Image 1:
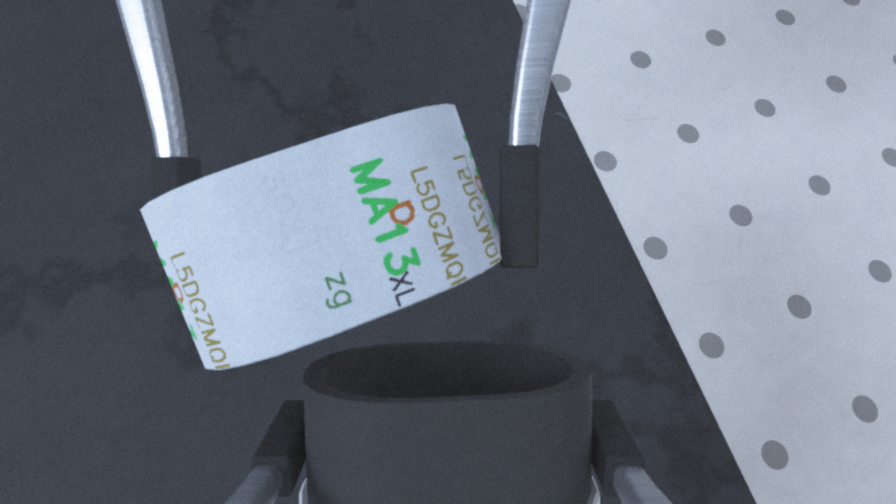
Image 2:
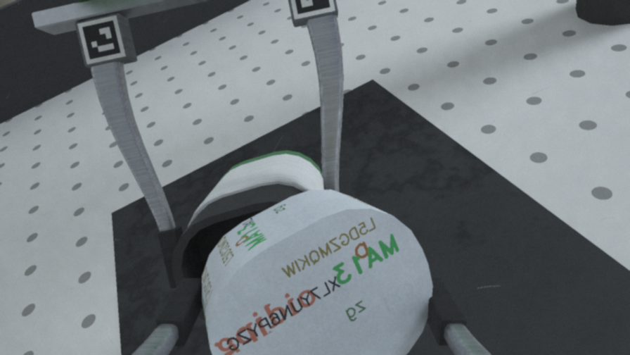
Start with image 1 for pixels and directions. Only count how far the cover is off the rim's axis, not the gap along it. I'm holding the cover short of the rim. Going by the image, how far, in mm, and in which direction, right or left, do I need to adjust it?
17.4 mm, right
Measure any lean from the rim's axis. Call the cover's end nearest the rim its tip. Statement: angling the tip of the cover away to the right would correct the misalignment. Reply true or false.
false
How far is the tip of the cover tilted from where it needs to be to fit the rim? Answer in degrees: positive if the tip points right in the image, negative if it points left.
+19°
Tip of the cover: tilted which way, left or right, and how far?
19° to the right
